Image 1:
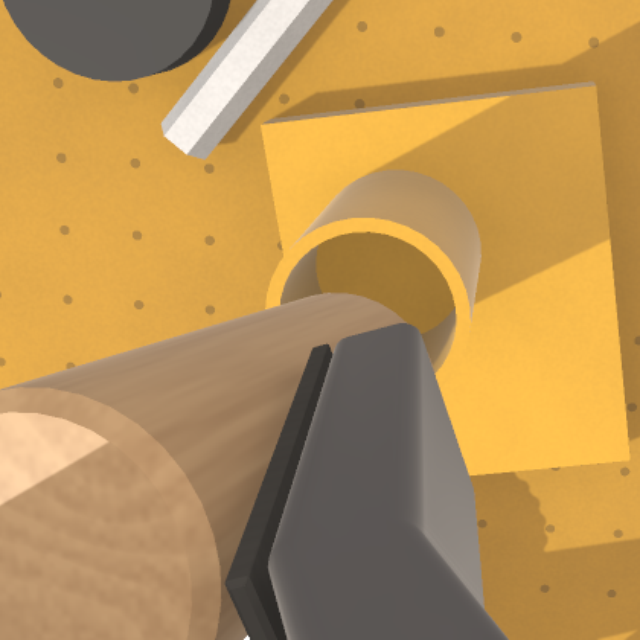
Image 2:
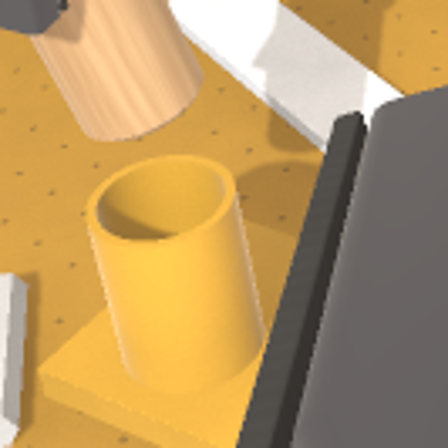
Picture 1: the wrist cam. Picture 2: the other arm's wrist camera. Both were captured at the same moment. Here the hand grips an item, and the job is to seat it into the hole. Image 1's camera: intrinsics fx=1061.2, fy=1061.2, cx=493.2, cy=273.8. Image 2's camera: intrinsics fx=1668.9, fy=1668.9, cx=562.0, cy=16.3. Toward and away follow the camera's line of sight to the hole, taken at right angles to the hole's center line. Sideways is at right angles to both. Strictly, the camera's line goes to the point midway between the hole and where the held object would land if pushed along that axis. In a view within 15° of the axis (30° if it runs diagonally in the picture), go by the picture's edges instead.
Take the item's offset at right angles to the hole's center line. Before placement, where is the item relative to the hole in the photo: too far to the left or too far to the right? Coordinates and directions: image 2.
It's too far to the right.

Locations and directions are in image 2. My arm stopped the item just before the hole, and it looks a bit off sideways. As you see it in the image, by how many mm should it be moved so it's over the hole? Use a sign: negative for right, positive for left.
+1.2 mm

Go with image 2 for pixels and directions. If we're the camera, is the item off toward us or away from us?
toward us

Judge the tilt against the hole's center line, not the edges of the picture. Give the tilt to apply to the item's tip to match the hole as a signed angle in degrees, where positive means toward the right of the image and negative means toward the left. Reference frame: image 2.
-13°

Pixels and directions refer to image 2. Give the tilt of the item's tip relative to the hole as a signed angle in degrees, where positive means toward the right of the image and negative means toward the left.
+13°
